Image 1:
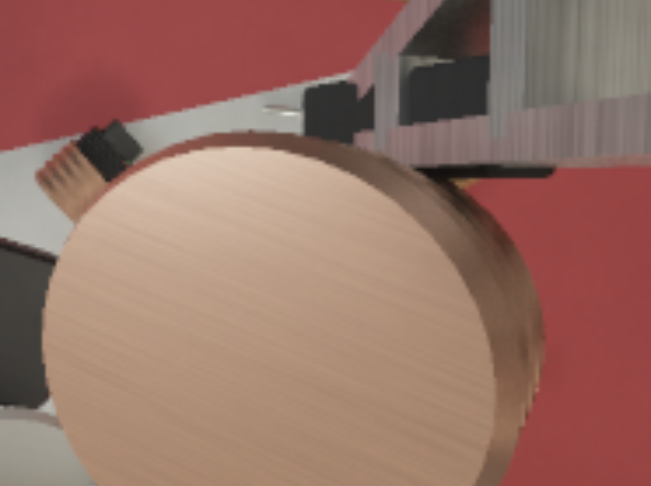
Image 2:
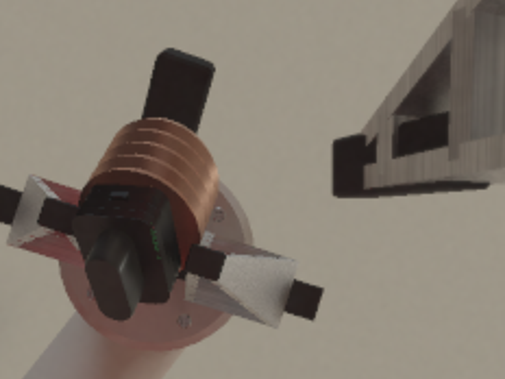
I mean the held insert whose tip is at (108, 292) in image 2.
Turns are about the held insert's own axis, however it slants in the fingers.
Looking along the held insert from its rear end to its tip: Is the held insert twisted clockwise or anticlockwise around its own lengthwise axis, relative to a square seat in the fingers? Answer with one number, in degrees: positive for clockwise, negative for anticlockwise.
19
